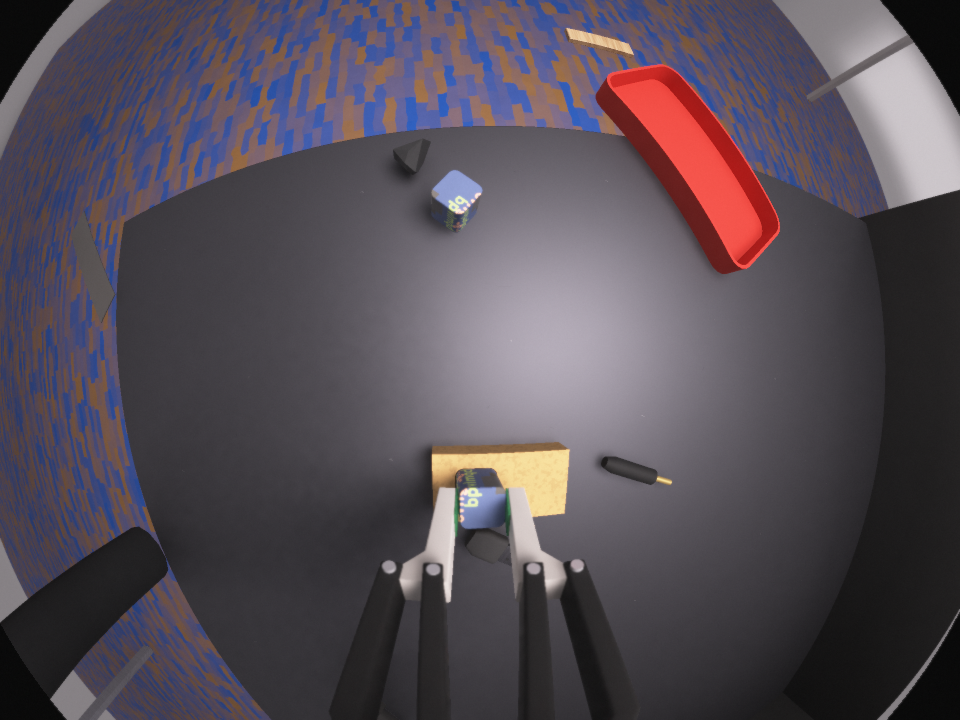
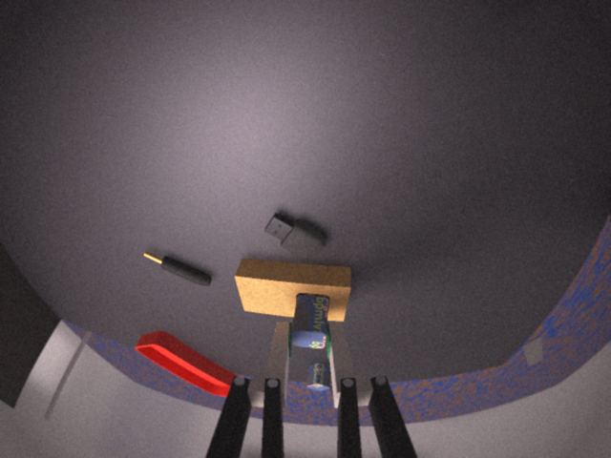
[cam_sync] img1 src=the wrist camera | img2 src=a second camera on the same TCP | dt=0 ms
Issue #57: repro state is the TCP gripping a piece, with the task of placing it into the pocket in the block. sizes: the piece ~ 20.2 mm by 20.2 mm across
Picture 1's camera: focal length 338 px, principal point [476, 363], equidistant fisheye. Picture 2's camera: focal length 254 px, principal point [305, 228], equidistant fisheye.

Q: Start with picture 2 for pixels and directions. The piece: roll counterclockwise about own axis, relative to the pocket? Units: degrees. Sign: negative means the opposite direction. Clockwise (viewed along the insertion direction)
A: 0.0
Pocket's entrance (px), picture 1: [476, 487]
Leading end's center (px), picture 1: [476, 486]
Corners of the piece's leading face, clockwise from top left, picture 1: [456, 468], [496, 467], [495, 503], [456, 505]
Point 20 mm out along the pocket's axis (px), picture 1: [481, 503]
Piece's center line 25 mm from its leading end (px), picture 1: [482, 507]
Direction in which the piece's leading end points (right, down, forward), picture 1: [-0.11, -0.02, 0.99]
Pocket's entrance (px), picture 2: [312, 303]
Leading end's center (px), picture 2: [312, 304]
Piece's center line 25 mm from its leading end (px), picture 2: [308, 338]
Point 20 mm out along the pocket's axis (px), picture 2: [309, 330]
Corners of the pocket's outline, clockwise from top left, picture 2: [295, 292], [330, 295], [328, 314], [296, 311]
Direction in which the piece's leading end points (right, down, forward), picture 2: [0.11, -0.60, 0.79]
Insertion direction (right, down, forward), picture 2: [0.11, -0.60, 0.79]
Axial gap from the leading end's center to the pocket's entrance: 0.2 mm
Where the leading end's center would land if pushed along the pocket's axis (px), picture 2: [312, 304]
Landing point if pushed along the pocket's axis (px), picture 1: [476, 486]
